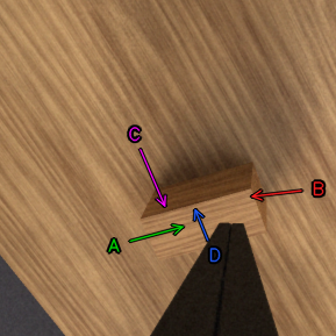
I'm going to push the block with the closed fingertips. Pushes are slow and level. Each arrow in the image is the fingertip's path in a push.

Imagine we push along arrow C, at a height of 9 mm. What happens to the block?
It slides, and turns counterclockwise by about 20° (seen from above).
